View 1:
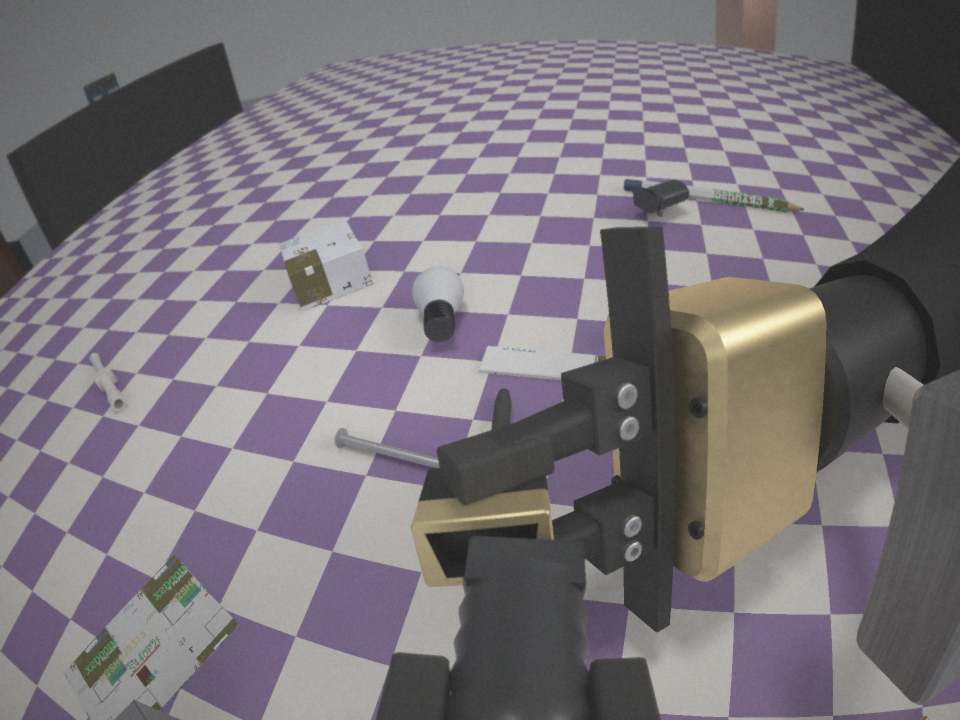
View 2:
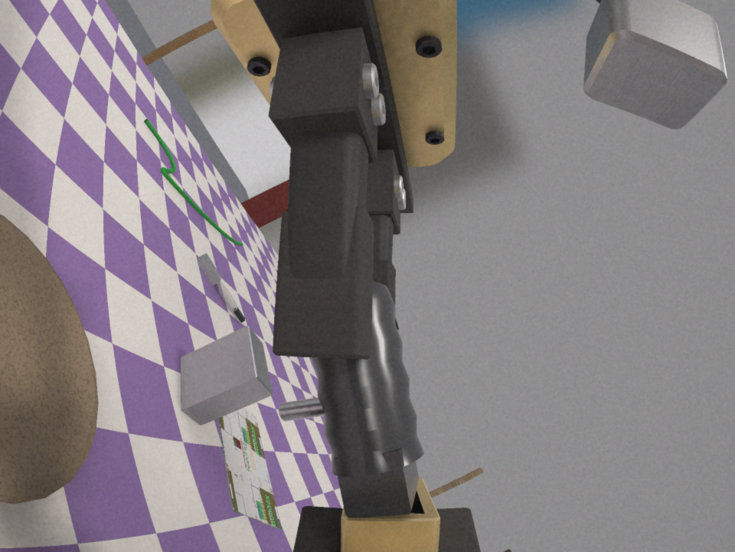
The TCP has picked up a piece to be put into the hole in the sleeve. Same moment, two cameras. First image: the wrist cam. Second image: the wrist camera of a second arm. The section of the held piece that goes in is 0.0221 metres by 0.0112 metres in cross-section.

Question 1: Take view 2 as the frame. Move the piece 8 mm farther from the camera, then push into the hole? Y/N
No. Swing the piece's tail end 12° right and 3° closer to the camera, pivoting on its tip. Turn it 9° counterclockwise, as seen from its tail end. Then make that move, and slide it straight in.
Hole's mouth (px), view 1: (485, 552)
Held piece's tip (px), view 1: (525, 556)
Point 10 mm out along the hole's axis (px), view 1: (482, 583)
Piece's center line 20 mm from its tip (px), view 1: (522, 639)
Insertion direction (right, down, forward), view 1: [0.06, -0.28, 0.96]
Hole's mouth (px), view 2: (388, 494)
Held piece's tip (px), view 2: (386, 500)
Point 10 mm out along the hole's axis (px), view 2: (390, 448)
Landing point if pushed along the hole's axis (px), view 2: (385, 507)
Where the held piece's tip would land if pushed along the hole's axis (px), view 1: (525, 551)
